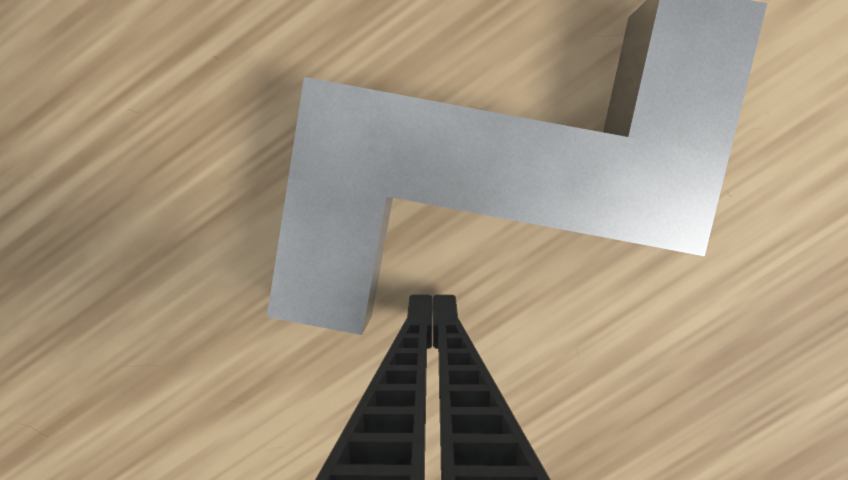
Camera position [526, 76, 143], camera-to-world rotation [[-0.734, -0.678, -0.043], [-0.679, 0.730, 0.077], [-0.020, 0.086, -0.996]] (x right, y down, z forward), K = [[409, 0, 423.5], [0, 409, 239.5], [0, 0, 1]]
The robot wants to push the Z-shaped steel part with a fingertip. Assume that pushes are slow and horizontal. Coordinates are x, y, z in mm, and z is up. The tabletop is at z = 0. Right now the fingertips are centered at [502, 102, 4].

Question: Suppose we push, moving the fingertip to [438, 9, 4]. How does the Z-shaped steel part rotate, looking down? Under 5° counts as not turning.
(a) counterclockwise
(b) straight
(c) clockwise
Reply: b
